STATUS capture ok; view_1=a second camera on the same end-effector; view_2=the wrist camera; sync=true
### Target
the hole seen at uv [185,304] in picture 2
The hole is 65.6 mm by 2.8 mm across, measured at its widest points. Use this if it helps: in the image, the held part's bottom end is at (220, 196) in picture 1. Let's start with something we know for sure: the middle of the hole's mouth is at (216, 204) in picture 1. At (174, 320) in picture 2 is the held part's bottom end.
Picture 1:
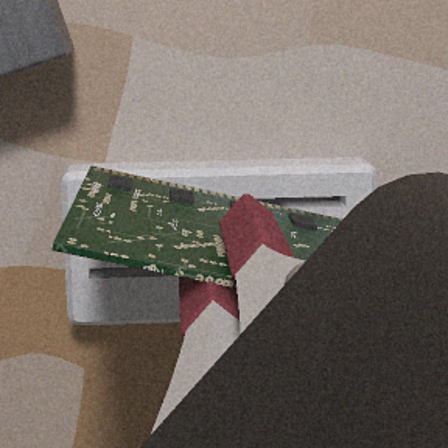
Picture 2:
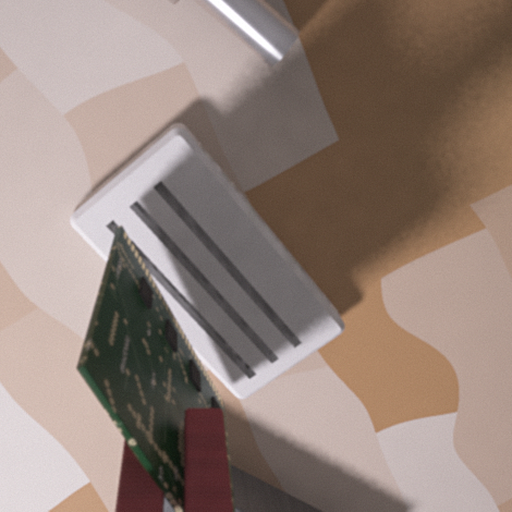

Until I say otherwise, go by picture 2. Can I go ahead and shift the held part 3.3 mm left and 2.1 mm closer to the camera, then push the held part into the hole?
Not yet. That move goes the wrong way. Tilt the held part's back end 2° closer to the camera, pivoting on its leading end. Roll it 13° counterclockwise, as seen from its back end. Shift the held part 3.3 mm right and 2.1 mm closer to the camera. Then push it straight in.

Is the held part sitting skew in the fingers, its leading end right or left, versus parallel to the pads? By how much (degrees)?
0°

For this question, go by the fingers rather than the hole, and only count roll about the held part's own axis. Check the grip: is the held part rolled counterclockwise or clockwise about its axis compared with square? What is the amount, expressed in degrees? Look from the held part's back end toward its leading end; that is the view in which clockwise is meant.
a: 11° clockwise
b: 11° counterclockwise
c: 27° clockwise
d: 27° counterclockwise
d

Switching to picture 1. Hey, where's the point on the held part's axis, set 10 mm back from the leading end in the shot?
(223, 206)

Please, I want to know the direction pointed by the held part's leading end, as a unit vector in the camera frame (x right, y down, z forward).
[-0.01, -0.18, 0.98]

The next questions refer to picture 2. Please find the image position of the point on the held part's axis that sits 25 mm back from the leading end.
(173, 373)

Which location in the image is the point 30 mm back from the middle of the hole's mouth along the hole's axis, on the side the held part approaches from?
(187, 360)

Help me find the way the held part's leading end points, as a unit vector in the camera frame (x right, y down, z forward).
[-0.01, -0.40, 0.91]

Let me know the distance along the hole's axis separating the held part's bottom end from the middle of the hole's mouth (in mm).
5.8

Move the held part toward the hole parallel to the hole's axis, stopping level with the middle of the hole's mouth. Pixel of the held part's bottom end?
(174, 310)

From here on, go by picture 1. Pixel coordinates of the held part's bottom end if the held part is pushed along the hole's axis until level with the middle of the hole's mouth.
(218, 189)

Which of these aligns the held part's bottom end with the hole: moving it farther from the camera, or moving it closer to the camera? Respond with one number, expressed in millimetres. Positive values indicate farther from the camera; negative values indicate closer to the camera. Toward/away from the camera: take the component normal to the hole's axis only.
3.6

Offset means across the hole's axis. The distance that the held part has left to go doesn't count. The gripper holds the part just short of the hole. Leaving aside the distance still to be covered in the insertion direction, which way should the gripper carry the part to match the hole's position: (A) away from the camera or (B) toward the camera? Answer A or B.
A
